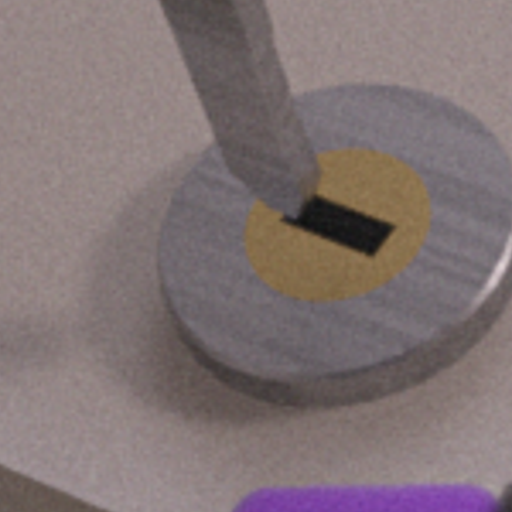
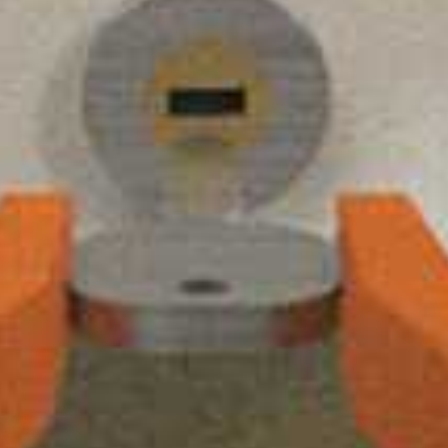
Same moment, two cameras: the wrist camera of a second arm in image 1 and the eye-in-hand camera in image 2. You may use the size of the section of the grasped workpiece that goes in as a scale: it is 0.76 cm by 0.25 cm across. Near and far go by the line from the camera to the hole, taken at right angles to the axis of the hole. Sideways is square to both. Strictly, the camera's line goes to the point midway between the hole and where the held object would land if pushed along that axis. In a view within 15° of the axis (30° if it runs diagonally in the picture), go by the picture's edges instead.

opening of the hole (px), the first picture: (337, 223)
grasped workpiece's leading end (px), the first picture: (293, 200)
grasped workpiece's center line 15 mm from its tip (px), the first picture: (240, 65)
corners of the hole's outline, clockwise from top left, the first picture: (302, 189), (397, 226), (373, 259), (278, 221)
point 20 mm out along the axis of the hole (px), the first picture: (276, 54)
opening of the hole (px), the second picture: (207, 101)
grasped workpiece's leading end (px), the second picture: (208, 147)
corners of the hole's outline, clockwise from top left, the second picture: (167, 87), (246, 86), (246, 115), (167, 116)
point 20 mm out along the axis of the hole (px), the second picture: (211, 151)
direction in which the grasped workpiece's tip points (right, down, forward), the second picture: [0.00, -0.24, 0.97]
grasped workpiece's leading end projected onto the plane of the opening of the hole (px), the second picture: (207, 130)
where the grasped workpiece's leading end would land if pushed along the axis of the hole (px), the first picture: (314, 256)

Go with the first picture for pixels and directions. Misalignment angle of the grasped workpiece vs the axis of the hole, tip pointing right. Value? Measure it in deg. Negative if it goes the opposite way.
0.4

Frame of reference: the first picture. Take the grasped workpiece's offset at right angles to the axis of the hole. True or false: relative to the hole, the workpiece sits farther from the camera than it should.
False

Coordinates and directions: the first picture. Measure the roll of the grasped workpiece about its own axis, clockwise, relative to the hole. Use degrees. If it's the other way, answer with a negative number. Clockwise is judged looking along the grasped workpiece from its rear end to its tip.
0.0

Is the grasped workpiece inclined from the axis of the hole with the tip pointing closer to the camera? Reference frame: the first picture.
yes
